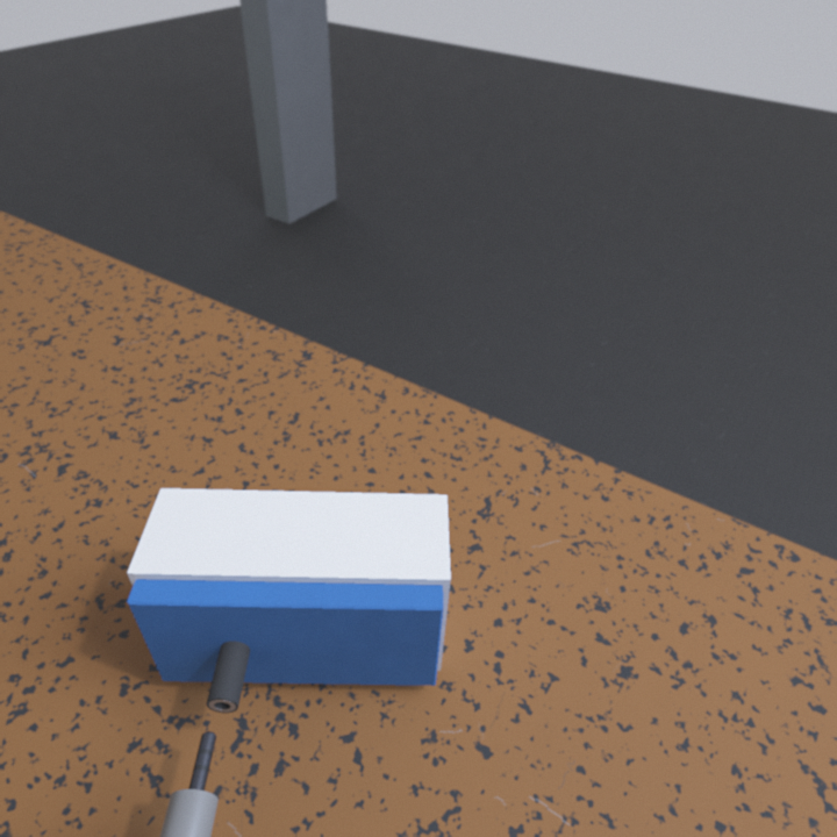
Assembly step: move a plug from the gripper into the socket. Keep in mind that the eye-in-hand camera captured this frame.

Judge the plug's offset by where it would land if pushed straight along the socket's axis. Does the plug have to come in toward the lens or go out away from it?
in
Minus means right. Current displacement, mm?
1 mm
